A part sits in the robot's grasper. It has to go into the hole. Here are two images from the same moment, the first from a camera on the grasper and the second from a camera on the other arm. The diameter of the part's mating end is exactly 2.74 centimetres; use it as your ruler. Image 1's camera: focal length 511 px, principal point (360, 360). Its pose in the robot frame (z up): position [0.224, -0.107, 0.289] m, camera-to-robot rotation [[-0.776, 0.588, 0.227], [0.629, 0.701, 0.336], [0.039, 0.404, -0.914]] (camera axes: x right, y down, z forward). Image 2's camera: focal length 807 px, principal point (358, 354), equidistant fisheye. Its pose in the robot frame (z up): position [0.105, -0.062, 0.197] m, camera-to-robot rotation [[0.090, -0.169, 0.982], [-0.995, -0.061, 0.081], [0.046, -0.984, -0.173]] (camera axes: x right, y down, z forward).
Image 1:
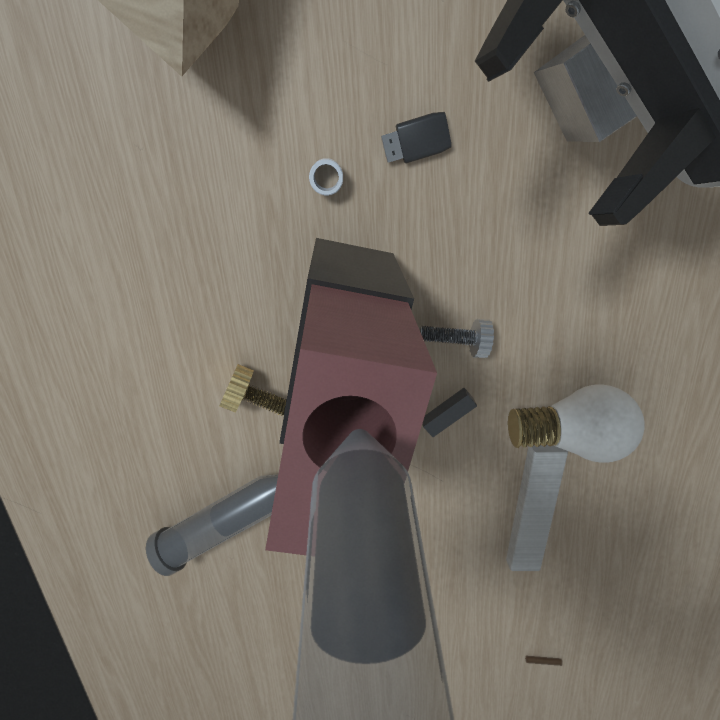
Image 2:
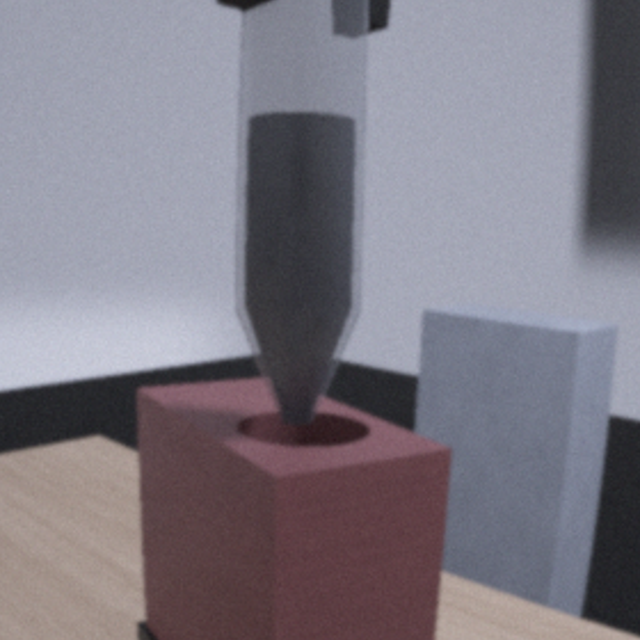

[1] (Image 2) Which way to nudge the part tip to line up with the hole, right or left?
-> right
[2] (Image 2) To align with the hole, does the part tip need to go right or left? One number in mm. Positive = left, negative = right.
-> -1.5
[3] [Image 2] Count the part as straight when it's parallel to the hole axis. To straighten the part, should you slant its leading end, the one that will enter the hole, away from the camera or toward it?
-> away
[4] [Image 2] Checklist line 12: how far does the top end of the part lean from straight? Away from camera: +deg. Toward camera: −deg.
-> 2°
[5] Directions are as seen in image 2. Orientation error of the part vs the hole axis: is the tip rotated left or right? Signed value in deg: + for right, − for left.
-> 1
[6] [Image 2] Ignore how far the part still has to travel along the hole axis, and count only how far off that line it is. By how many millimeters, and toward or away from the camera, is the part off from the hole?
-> 2.9 mm toward the camera.
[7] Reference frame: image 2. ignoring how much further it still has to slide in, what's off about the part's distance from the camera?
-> it's too close
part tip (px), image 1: (359, 438)
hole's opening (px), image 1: (349, 437)
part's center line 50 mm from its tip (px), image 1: (365, 564)
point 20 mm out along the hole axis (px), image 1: (351, 475)
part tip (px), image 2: (296, 421)
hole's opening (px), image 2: (303, 427)
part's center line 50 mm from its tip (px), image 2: (300, 192)
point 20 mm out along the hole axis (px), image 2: (306, 340)
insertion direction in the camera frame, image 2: [-0.05, 0.98, 0.17]
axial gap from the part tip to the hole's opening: 2.2 mm
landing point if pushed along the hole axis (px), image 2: (296, 431)
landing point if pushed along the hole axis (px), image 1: (359, 434)
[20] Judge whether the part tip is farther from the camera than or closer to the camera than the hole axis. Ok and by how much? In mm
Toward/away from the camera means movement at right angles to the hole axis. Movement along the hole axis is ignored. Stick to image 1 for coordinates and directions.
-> closer, 1.0 mm
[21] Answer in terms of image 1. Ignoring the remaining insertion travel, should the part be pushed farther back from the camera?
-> Yes.
